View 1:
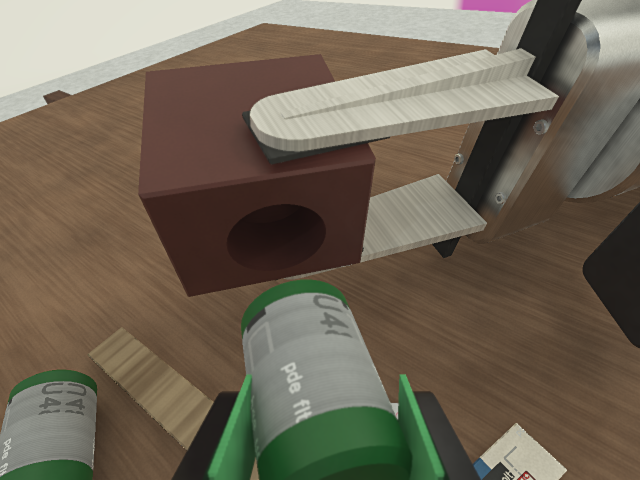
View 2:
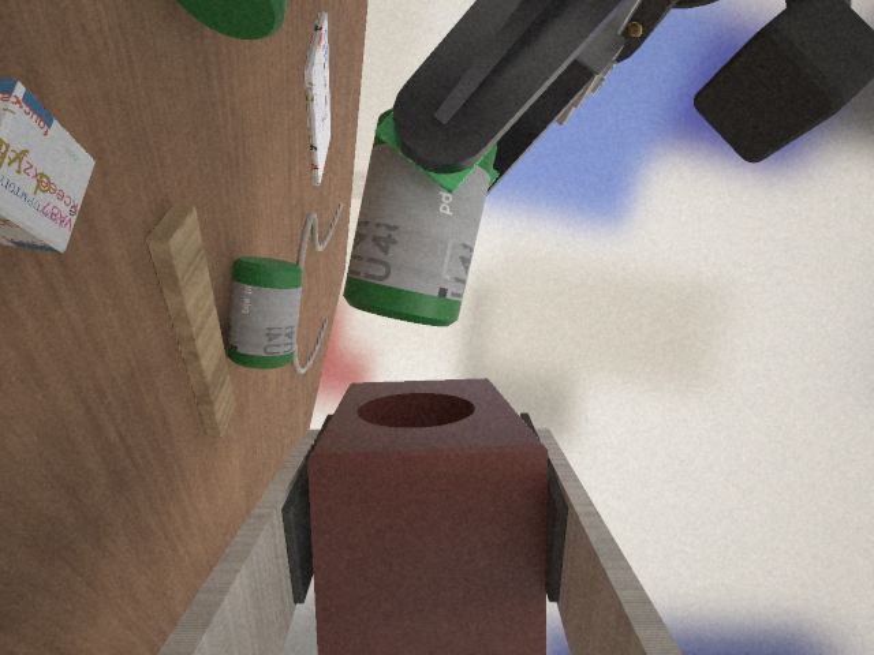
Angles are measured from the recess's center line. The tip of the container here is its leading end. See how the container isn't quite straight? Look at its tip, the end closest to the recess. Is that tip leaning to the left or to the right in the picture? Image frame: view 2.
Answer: Left
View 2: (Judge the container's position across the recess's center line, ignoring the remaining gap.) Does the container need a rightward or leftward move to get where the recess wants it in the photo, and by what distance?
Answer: Rightward, 3.7 mm
